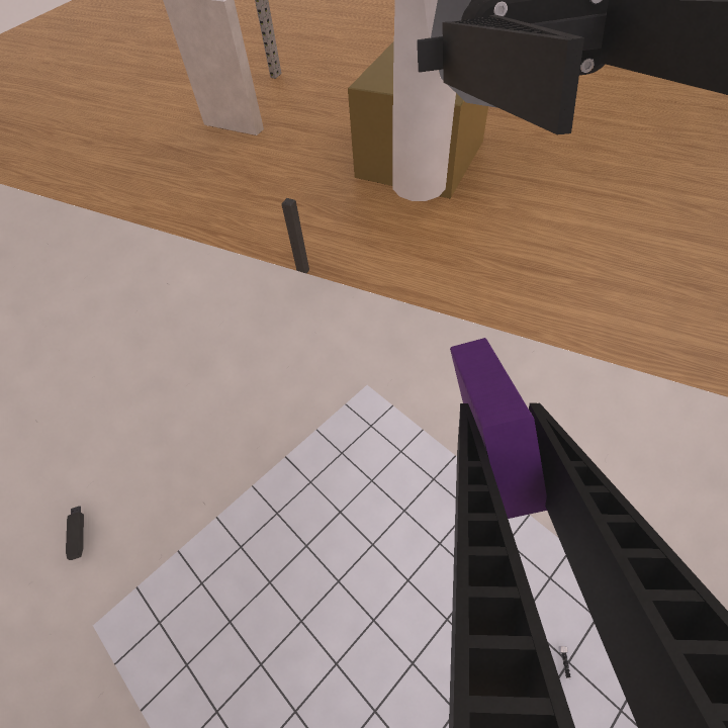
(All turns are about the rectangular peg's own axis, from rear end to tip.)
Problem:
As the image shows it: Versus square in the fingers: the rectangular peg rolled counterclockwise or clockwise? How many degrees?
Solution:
counterclockwise, 15 deg
